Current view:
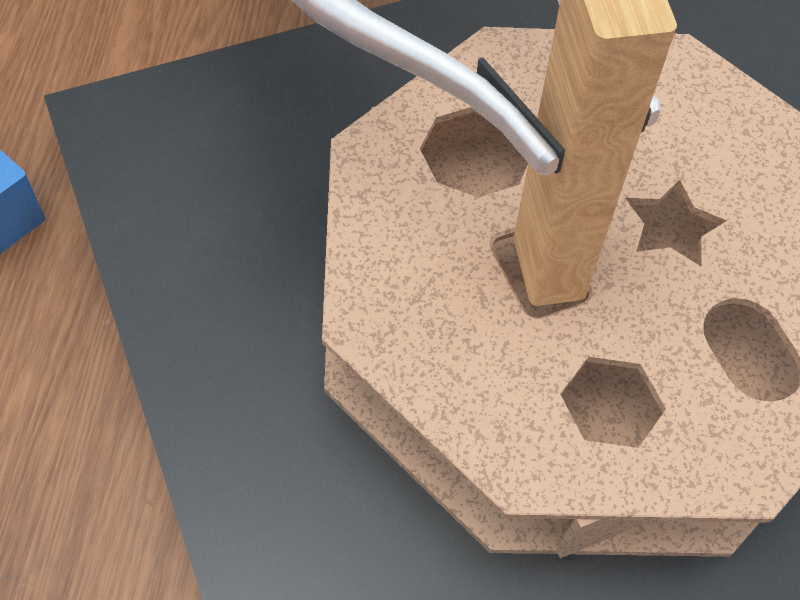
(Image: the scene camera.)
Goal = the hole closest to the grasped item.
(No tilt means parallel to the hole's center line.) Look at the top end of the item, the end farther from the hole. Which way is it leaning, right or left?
Left

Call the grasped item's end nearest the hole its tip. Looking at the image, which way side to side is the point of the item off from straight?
Right

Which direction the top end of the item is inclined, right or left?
It is inclined to the left.

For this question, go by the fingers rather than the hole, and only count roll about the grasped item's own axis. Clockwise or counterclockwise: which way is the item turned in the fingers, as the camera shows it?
clockwise

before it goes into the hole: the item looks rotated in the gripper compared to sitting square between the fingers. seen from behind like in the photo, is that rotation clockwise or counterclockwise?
clockwise

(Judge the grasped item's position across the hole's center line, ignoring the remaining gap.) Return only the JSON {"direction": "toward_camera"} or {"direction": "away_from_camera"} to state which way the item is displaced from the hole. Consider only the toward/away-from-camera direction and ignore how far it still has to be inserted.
{"direction": "away_from_camera"}

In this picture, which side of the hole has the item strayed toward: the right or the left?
It has strayed toward the right.

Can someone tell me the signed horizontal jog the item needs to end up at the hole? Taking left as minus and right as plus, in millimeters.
-2.4 mm

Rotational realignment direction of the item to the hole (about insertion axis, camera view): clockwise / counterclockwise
counterclockwise

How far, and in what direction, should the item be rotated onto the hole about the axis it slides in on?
13 degrees counterclockwise
